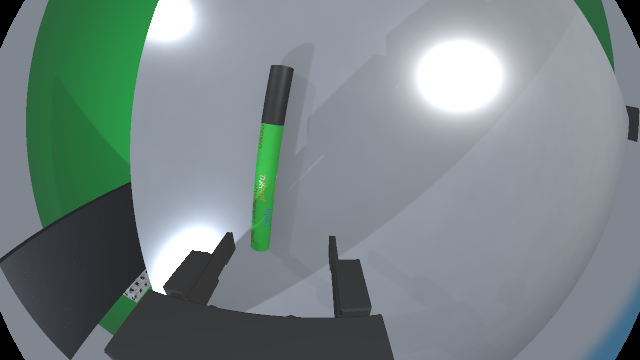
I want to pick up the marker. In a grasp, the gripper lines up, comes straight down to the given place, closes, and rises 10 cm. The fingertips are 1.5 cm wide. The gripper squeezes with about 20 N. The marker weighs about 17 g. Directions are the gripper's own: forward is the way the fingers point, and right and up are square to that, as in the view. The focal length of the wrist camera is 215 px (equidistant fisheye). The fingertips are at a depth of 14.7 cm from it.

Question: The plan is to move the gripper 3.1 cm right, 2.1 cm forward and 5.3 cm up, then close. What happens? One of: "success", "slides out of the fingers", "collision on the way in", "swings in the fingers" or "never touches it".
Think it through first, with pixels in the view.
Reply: Open fingertips: (275, 163) and (372, 164)
Their height above the table: 0.7 cm
Way in: a finger hits the marker at (266, 157).
Answer: collision on the way in
